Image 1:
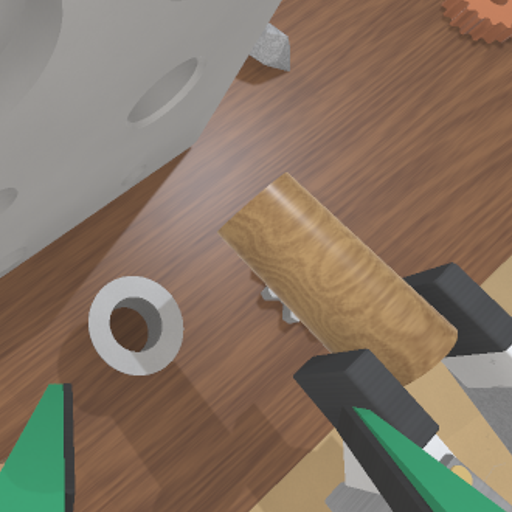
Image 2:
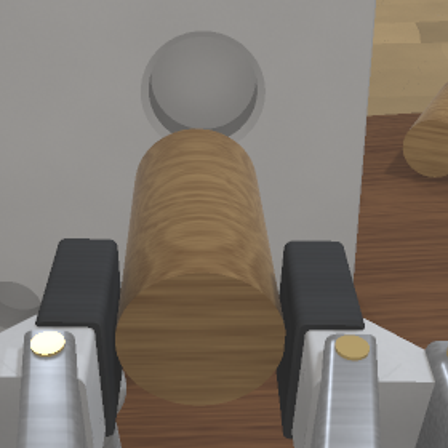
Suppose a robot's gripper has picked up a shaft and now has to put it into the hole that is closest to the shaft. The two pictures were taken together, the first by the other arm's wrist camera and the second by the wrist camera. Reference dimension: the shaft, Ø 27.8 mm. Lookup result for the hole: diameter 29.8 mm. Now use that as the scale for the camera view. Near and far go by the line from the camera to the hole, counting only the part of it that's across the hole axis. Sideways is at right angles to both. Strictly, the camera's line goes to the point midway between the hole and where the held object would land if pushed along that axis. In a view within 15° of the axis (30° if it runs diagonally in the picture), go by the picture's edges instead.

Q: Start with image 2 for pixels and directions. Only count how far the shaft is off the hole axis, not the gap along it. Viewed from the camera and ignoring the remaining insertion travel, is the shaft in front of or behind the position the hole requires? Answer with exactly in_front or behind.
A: behind
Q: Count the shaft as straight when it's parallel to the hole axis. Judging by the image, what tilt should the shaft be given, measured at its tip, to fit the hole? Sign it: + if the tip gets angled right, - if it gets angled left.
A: 2°
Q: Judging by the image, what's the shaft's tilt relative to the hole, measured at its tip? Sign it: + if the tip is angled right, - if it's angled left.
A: -2°
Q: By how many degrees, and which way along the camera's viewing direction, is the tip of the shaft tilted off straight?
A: 2° away from the camera
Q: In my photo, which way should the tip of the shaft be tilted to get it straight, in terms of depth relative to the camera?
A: Toward the camera
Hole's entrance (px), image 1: (166, 95)
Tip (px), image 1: (251, 203)
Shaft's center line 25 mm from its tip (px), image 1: (316, 267)
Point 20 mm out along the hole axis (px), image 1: (207, 139)
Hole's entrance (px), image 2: (202, 94)
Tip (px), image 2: (195, 187)
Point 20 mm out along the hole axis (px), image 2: (201, 125)
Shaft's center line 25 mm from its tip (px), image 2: (197, 244)
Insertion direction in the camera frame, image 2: [0.03, -0.61, 0.79]
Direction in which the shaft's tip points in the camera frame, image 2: [-0.01, -0.59, 0.81]
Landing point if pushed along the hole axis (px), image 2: (199, 111)
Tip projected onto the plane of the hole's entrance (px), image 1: (160, 104)
